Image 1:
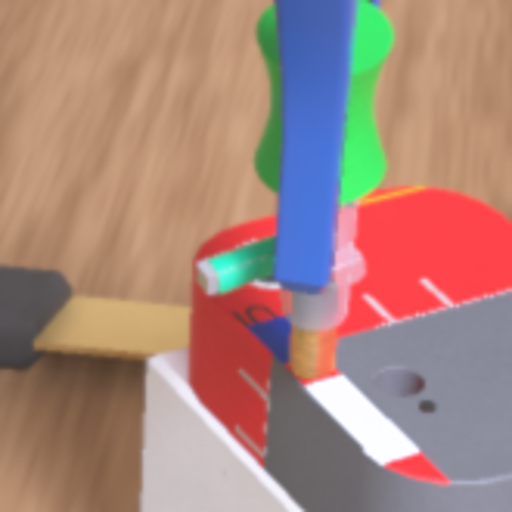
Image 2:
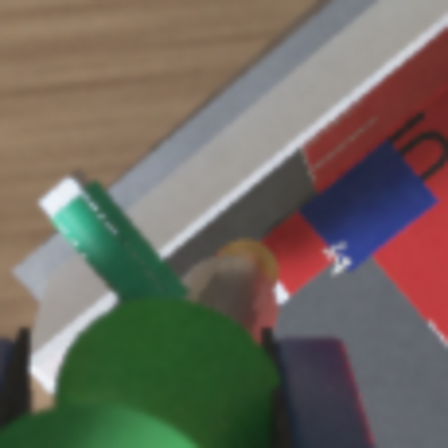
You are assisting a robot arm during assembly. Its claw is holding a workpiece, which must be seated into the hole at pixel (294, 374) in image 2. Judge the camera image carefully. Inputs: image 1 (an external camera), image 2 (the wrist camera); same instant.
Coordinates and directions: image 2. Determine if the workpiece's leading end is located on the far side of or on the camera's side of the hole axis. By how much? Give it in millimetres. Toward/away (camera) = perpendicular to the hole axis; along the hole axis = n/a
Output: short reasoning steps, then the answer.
Image 2: tip at [246, 270], hole at [294, 374]
Image 1: tip at [312, 364], hole at [399, 381]
Let g be the gap along the axis, d the offset away from image 2's camera, and s the offset to the right in image 2
s ≈ -2.3 mm
In image 2 it looks -8.4 mm out along the axis: 0.36 g + 0.93 d + 0.02 s = -8.4
In image 1 it looks 0.9 mm out along the axis: 0.83 g + 0.06 d + 0.55 s = 0.9
Solving: g = 3.4 mm, d = -10.3 mm
So: camera's side, 10.3 mm

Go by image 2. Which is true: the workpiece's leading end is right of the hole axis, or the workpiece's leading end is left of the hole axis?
left

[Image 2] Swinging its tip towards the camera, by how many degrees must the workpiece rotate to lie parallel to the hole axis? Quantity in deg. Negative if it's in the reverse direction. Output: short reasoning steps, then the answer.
Tip at [246, 270]
30 mm back along its center line: [166, 414]
If it were straight, that would be at [268, 422]
The difference has a component of 21.5 px towards the camera
At about 16.27 px/mm, that's 21.5 / 16.27 = 1.3 mm
Its rear end leans asin(1.3 / 30) = 2° that way, so its tip points away from the camera
So: +2
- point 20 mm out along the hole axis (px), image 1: [415, 230]
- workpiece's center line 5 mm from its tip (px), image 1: [313, 332]
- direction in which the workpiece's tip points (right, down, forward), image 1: [-0.07, 0.67, 0.74]
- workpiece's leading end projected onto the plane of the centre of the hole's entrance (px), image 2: [244, 258]
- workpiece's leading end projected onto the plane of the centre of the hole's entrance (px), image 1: [310, 388]
